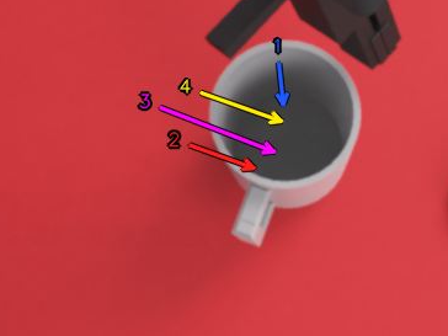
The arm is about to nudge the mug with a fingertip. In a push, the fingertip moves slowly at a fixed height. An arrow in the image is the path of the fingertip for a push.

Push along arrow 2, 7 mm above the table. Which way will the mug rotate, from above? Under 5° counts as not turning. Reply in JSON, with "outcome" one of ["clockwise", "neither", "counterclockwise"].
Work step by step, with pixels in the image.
The push goes from [190, 145] to [253, 168].
In the image, it goes mostly right.
The center of mass is at [283, 144]. Projected to the push's height, it's at [284, 155].
The push's line passes below the center of mass.
Pushing right, below the center of mass, turns it counterclockwise.
Answer: {"outcome": "counterclockwise"}
